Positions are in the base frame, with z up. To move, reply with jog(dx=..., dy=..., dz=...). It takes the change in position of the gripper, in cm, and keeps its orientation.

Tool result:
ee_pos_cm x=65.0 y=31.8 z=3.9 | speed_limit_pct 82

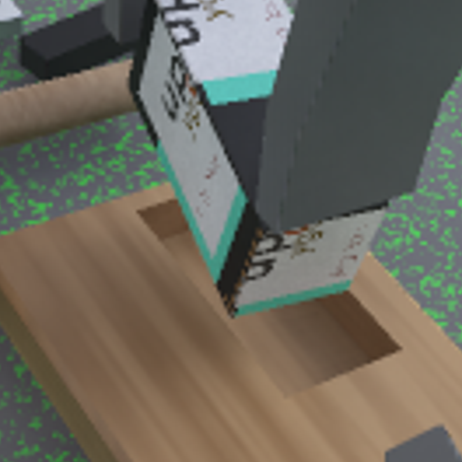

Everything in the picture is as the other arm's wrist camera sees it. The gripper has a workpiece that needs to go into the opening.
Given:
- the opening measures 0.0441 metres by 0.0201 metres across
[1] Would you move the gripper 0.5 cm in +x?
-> jog(dx=0.5, dy=0.0, dz=0.0)
